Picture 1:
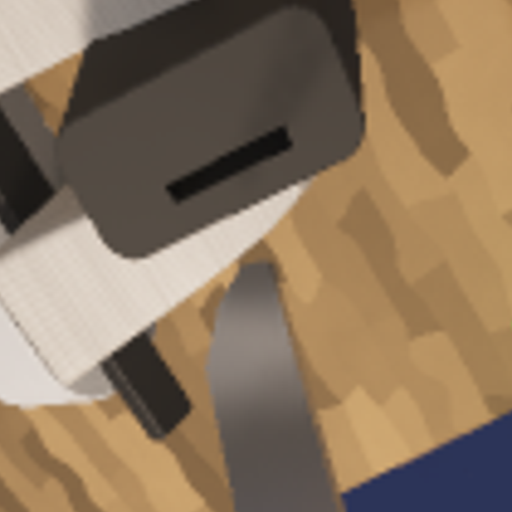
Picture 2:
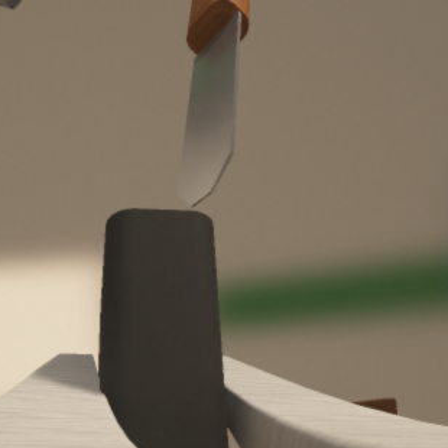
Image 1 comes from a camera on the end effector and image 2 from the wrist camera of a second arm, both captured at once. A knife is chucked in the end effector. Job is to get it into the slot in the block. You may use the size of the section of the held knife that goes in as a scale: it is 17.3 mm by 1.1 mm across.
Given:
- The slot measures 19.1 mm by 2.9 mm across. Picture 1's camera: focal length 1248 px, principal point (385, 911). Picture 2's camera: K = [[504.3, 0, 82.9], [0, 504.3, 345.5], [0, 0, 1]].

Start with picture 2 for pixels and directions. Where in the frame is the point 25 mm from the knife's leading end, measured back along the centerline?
(208, 129)
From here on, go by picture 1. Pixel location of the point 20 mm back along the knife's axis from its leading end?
(251, 368)
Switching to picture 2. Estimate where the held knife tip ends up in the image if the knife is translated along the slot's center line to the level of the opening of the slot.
(205, 267)
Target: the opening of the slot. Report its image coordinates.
(165, 273)
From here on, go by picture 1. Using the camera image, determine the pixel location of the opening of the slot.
(228, 166)
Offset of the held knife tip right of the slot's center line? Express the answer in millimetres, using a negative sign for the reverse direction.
1.7
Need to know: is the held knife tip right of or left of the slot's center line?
Right
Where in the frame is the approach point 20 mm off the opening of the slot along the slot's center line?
(223, 226)
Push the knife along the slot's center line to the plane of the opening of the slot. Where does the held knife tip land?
(235, 229)
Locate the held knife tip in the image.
(231, 286)
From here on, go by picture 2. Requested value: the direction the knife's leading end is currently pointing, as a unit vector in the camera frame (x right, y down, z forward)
[-0.18, 0.85, -0.49]
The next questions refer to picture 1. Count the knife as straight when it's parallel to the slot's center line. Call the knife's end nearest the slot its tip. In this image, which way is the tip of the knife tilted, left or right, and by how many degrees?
Left, 10 degrees
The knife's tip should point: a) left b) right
b
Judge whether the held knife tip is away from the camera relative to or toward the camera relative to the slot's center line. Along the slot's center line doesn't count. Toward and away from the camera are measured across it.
Away
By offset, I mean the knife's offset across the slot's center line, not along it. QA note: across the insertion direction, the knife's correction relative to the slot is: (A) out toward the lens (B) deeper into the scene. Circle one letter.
A
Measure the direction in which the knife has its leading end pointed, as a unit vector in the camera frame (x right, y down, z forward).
[-0.20, -0.81, 0.55]
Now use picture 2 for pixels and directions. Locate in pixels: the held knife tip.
(201, 199)
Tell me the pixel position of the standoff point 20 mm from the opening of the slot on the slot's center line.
(164, 200)
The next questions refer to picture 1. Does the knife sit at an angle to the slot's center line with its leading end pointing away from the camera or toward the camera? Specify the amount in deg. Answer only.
3° toward
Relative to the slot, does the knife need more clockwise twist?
Yes.
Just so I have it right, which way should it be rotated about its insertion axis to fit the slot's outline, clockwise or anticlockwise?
Clockwise
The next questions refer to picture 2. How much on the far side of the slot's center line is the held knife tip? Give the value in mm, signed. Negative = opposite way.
-1.5
